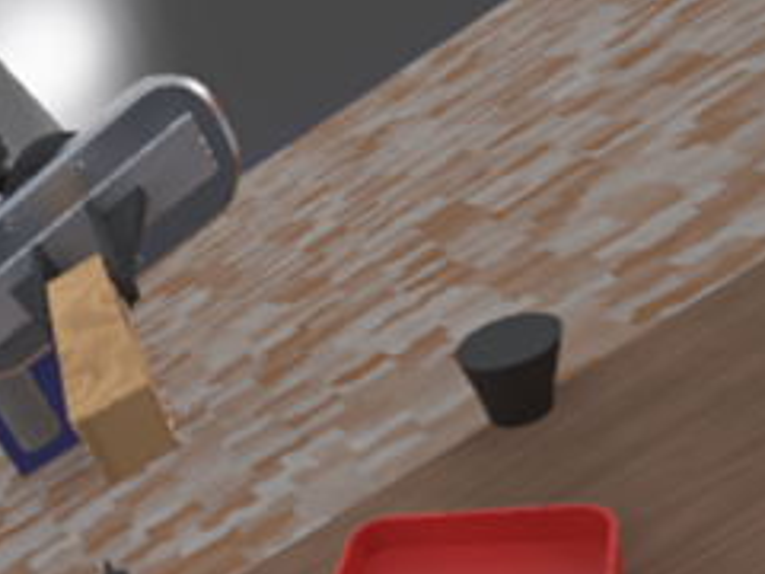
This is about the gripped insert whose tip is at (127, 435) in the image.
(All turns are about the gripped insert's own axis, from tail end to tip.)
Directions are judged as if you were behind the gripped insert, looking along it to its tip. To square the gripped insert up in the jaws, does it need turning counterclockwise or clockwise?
Clockwise

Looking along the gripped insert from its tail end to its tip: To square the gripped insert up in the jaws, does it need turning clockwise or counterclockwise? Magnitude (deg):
Clockwise, 7 degrees
